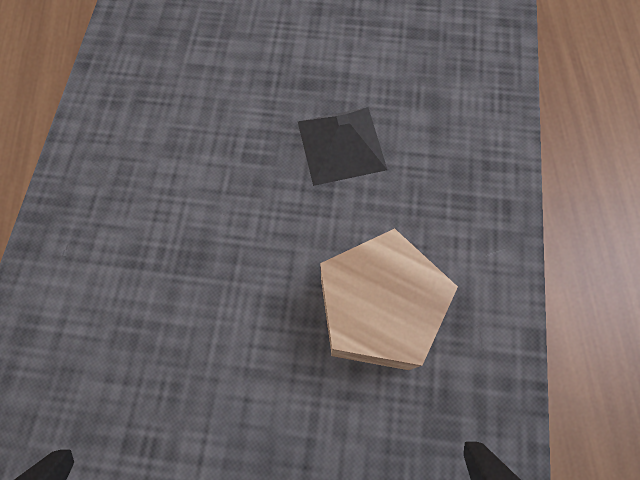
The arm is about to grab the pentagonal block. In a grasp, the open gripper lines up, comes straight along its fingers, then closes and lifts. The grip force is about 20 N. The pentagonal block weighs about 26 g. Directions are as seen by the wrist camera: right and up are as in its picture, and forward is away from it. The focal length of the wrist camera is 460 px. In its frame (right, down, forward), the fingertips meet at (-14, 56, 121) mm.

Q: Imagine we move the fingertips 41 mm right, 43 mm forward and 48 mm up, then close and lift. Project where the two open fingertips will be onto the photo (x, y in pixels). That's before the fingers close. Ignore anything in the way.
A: (252, 266) and (541, 259)

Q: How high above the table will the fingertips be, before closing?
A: 28 mm

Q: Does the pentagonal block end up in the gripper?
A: No

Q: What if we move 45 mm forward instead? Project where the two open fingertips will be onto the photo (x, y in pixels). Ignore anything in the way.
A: (139, 398) and (425, 392)

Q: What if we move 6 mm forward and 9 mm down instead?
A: (85, 479) and (456, 472)

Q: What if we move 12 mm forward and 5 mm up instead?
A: (94, 420) and (451, 412)

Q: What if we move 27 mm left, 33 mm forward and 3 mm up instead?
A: (43, 401) and (350, 395)
